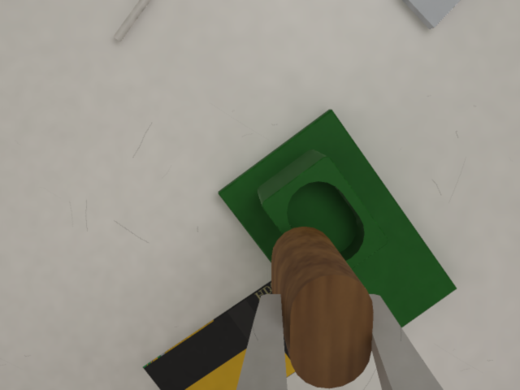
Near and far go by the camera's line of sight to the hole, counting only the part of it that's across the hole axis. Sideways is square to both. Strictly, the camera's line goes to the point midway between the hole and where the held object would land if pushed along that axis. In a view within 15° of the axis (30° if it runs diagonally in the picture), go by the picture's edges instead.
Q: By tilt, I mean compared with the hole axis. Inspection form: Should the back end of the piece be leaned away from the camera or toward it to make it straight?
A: The back end should be leaned 3° toward the camera.

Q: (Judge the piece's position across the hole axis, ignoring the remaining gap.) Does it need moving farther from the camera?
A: No.

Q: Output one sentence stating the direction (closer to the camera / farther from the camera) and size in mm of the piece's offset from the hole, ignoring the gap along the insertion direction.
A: The piece is 8.2 mm farther from the camera.

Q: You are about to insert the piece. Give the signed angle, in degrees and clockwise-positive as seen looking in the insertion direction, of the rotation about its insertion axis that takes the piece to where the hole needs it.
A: -36°

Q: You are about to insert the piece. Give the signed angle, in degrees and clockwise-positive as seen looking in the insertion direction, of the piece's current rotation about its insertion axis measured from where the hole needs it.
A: +36°

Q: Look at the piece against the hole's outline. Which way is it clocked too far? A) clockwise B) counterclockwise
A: A

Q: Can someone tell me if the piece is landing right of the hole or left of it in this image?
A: It's landing left of it.
